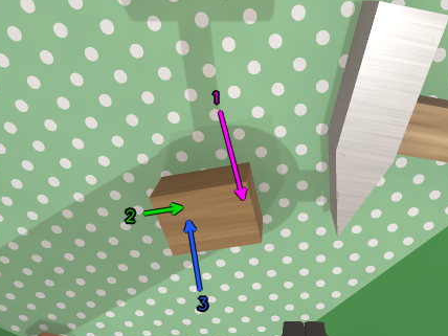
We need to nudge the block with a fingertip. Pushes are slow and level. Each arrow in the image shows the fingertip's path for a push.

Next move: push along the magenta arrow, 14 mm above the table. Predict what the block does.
It slides, and turns clockwise by about 30° (seen from above).
